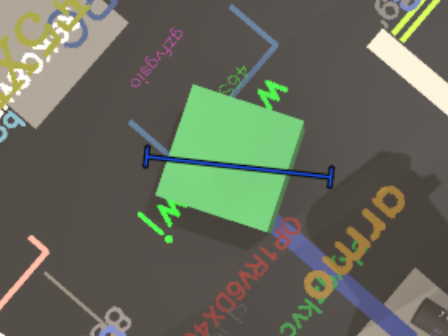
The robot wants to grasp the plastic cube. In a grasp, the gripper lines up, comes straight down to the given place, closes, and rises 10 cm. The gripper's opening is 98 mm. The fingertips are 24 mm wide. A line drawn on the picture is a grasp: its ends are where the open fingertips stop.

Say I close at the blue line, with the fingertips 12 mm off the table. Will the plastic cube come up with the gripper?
Yes
